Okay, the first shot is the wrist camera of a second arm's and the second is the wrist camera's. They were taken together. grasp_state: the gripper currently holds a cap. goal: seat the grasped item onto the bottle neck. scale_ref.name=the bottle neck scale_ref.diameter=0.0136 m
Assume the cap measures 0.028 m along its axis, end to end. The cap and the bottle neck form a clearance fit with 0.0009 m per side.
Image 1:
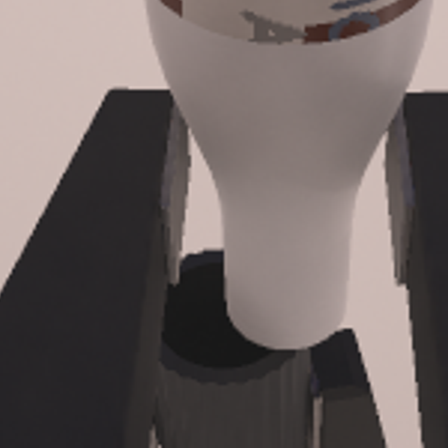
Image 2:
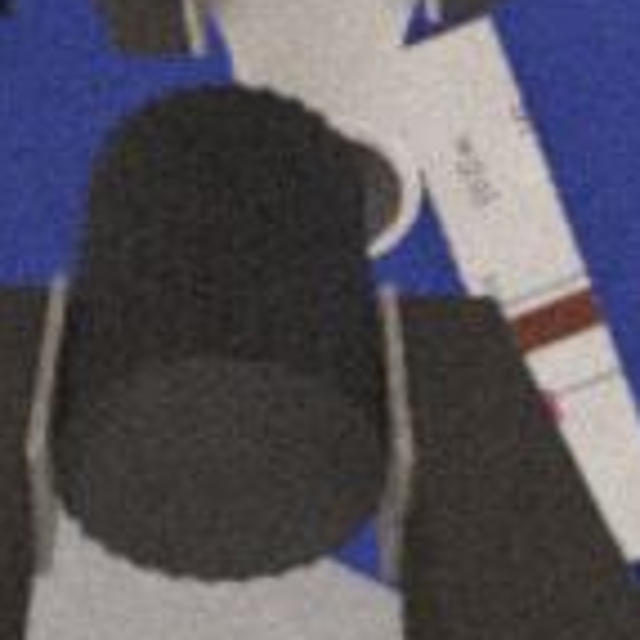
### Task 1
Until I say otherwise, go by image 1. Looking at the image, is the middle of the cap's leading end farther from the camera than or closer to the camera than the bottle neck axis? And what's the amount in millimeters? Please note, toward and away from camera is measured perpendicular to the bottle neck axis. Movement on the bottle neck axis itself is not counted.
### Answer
1 mm closer
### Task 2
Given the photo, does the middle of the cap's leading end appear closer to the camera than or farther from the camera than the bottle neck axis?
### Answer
closer
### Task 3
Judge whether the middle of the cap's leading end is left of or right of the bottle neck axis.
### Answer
left
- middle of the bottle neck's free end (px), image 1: (286, 302)
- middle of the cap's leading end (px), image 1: (223, 313)
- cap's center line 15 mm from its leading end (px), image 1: (227, 380)
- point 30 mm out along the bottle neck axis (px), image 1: (286, 426)
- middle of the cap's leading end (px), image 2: (225, 195)
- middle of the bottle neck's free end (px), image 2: (326, 198)
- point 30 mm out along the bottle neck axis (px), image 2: (345, 504)
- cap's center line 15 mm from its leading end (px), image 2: (222, 332)
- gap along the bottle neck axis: 0 mm
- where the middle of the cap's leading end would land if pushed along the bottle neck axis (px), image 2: (225, 194)
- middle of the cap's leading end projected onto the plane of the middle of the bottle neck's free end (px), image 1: (223, 312)
